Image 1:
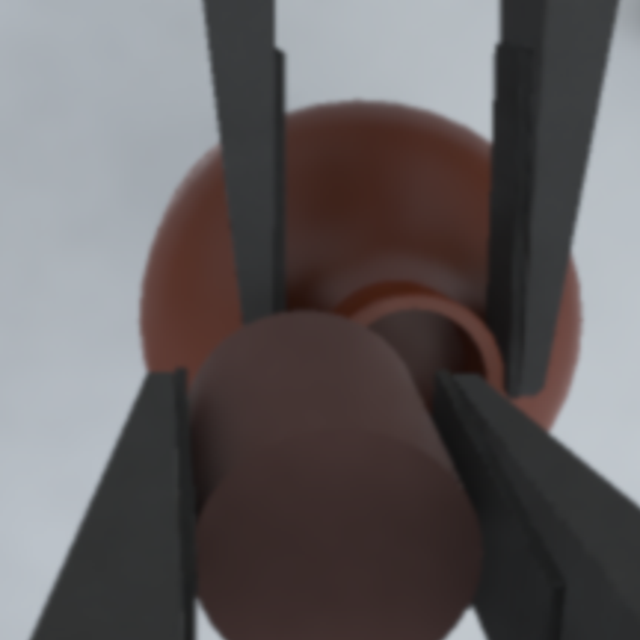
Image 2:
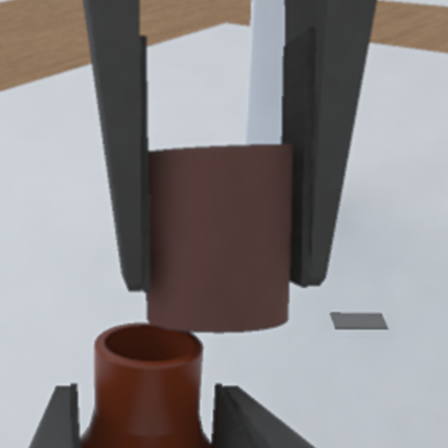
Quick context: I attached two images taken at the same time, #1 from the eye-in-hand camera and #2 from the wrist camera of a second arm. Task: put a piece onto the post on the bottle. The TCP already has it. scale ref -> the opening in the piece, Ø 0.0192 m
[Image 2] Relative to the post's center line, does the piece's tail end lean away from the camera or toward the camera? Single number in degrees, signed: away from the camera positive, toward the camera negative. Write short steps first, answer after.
If it were straight, the piece would be seen about 68° from end-on
It's seen about 79° from end-on
Its tail end leans 79 - 68 = 11° away from the camera, so its leading end points toward the camera
Answer: 11

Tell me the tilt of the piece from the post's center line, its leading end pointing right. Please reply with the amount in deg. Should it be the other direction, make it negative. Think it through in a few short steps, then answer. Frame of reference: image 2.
Leading end at [216, 319]
20 mm back along its center line: [216, 202]
If it were straight, that would be at [224, 205]
The difference has a component of 6.8 px left
At about 6.17 px/mm, that's 6.8 / 6.17 = 1.1 mm
Its tail end leans asin(1.1 / 20) = 3° that way, so its leading end points right
Answer: 3

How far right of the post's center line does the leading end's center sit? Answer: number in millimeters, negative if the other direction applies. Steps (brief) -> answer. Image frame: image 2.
Leading end at [216, 319], post at [148, 342]
Gap along the axis ≈ 2.6 mm
Pushed straight on, it lands at [215, 332]
Its miss has a component of 66.0 px right
Scale that way ≈ 5.87 px/mm
Offset = 66.0 / 5.87 = 11.2 mm
Answer: 11.2

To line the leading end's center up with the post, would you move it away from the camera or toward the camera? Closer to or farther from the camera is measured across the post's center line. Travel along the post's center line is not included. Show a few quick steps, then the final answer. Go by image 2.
Image 2: leading end at [216, 319], post at [148, 342]
Image 1: leading end at [300, 418], post at [414, 380]
Let g be the gap along the axis, d the offset away from image 2's camera, and s the offset to the right in image 2
s ≈ 11.3 mm
In image 2 it looks 4.4 mm out along the axis: 0.91 g + 0.41 d - 0.02 s = 4.4
In image 1 it looks -11.4 mm across the axis (right is positive): -0.79 d - 0.62 s = -11.4
Solving: g = 2.6 mm, d = 5.6 mm
Answer: Toward
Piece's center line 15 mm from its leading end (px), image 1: [317, 484]
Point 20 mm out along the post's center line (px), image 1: [451, 420]
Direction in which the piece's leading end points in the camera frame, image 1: [0.03, -0.29, 0.96]
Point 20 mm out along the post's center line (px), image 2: [152, 228]
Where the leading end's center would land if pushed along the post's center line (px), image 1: [298, 413]

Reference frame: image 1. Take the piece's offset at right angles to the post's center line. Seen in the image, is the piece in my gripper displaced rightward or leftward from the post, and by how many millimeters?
Leftward, 12.0 mm

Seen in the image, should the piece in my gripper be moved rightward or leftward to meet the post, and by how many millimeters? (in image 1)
Rightward, 12.0 mm
